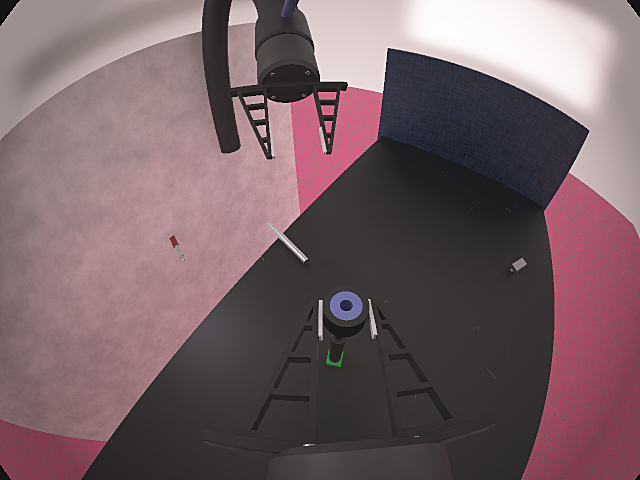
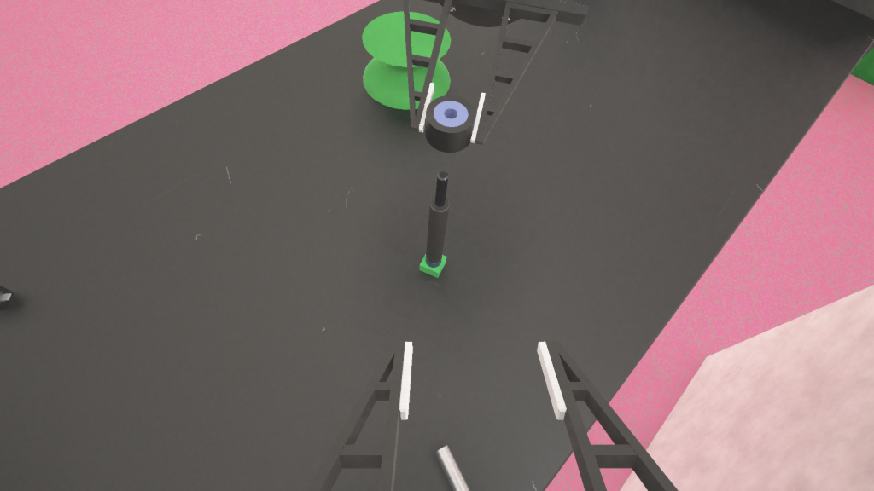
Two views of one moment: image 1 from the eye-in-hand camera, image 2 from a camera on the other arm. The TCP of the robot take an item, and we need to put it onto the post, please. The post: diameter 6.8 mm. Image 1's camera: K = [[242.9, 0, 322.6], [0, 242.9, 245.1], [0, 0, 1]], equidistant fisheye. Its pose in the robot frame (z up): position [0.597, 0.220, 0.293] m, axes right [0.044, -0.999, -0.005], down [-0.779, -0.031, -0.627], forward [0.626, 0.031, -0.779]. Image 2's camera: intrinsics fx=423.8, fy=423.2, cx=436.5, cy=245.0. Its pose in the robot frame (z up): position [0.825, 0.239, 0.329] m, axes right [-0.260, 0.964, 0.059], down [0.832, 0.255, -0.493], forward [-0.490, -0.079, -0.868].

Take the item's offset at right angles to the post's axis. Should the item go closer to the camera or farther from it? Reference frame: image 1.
Farther
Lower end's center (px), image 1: (344, 317)
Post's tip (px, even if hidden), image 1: (340, 324)
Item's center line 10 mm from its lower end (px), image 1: (345, 310)
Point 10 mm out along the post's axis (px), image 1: (341, 319)
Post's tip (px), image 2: (443, 175)
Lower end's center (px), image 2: (448, 135)
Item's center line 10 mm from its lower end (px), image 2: (449, 122)
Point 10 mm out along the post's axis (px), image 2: (444, 164)
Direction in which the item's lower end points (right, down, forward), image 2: [-0.04, 0.45, 0.89]
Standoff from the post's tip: 28 mm
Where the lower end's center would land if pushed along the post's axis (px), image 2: (445, 167)
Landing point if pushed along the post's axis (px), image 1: (341, 332)
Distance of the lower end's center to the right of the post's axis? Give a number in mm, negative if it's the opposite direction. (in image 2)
1
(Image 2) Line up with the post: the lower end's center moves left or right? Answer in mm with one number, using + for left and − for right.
1
